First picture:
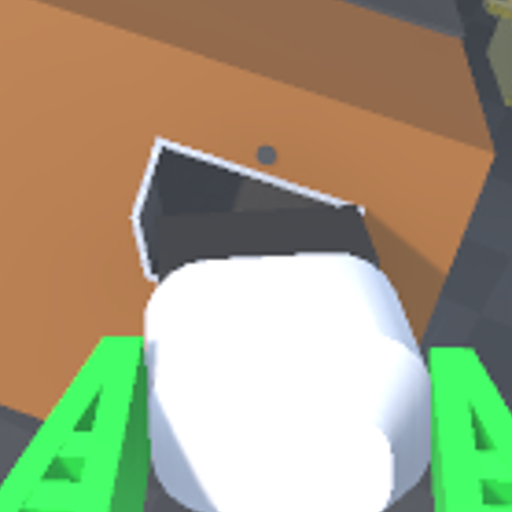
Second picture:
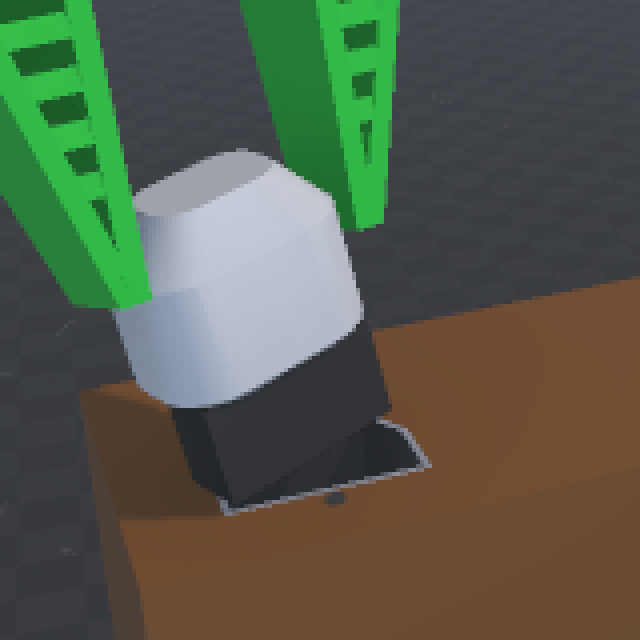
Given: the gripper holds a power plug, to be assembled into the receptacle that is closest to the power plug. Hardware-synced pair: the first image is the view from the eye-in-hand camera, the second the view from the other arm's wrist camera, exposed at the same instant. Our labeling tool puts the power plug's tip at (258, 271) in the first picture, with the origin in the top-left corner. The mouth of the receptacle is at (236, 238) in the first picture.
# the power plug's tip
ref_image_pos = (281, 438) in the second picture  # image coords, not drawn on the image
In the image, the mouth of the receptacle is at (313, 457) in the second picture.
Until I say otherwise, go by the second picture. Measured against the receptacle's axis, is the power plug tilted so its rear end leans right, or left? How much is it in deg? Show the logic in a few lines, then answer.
Tip at (281, 438)
30 mm back along its center line: (204, 190)
If it were straight, that would be at (253, 176)
The difference has a component of 49.2 px left
At about 10.18 px/mm, that's 49.2 / 10.18 = 4.8 mm
Its rear end leans asin(4.8 / 30) = 9° that way, so its tip points right
Final answer: left, 9°
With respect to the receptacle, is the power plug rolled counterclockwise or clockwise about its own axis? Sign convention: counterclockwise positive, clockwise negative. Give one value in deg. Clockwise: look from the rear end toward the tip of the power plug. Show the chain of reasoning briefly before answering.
Across its tip, its midline runs from (200, 487) to (356, 393)
Matched to the receptacle, that would run from (188, 473) to (370, 404)
So it's rolled about 20° counterclockwise
Final answer: 20
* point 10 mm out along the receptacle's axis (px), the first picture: (229, 286)
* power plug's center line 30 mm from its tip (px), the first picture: (300, 466)
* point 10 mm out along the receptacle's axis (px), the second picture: (304, 374)
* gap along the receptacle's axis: 2.3 mm
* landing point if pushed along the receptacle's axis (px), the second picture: (283, 457)
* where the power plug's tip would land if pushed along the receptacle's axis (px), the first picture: (259, 260)
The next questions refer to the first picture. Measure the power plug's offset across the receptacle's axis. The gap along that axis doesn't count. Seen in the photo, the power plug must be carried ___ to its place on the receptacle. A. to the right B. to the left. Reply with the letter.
B
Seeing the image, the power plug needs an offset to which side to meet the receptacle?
The left
